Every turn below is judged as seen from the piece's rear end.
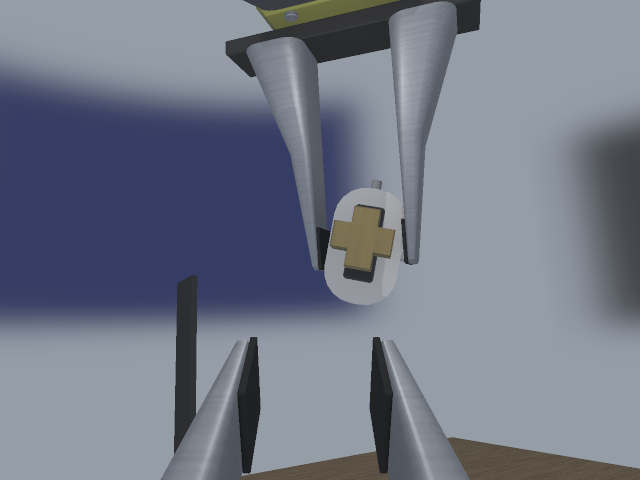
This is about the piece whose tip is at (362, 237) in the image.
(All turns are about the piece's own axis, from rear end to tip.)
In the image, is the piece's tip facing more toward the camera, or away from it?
Toward
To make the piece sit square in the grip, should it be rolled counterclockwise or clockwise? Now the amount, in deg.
Clockwise, 14°
